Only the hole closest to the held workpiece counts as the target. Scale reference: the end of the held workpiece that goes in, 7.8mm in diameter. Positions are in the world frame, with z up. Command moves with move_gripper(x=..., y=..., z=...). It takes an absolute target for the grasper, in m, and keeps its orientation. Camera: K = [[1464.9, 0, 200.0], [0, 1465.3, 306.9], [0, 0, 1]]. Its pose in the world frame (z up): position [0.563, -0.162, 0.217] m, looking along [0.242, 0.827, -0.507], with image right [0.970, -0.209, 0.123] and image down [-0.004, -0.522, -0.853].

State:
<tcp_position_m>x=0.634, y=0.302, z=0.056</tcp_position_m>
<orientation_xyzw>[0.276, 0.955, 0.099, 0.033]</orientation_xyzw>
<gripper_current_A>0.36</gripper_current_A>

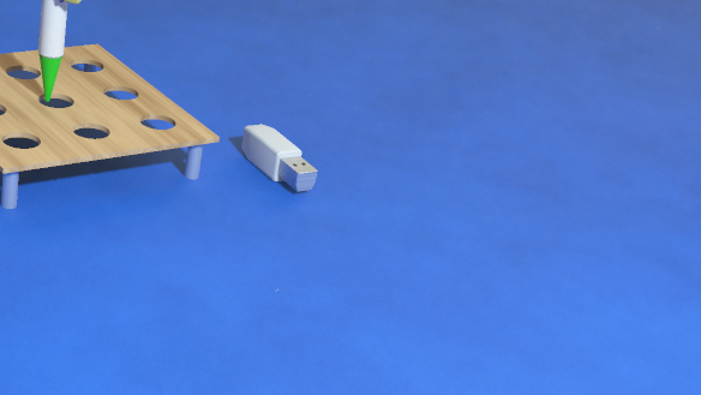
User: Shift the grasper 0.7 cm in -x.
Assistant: move_gripper(x=0.627, y=0.302, z=0.056)

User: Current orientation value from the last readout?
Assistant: [0.276, 0.955, 0.099, 0.033]

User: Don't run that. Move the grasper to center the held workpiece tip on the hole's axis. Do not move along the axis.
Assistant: move_gripper(x=0.637, y=0.302, z=0.056)
